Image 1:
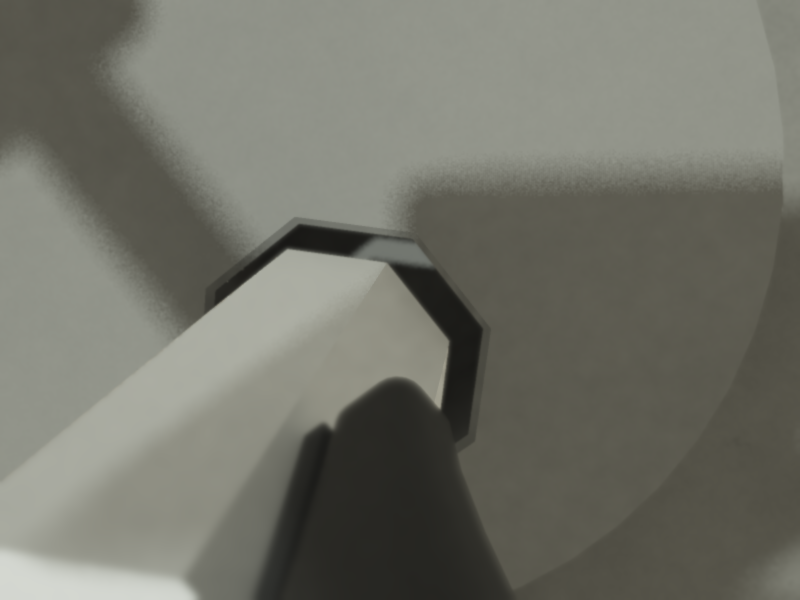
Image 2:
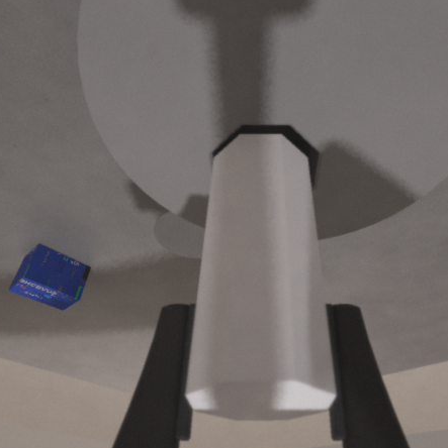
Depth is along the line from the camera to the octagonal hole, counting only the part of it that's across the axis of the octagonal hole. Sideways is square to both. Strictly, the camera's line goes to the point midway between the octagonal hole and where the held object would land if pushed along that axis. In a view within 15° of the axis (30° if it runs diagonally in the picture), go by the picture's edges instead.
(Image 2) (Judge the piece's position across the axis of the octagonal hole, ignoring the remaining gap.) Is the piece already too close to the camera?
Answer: Yes

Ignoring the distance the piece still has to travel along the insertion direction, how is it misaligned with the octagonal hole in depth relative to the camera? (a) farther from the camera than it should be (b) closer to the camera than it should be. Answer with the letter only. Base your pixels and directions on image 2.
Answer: b

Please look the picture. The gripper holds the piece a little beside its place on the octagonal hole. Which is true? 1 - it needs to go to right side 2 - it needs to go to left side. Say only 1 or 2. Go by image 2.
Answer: 1
